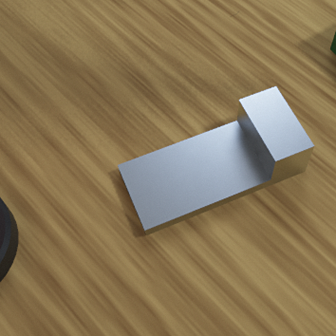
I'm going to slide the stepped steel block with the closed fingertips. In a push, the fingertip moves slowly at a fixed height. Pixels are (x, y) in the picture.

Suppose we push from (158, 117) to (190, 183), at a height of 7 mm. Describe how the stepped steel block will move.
It slides, and turns counterclockwise by about 30° (seen from above).

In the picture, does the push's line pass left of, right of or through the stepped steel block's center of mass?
Left of it

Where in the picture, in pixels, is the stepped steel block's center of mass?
(235, 154)

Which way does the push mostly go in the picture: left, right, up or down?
down
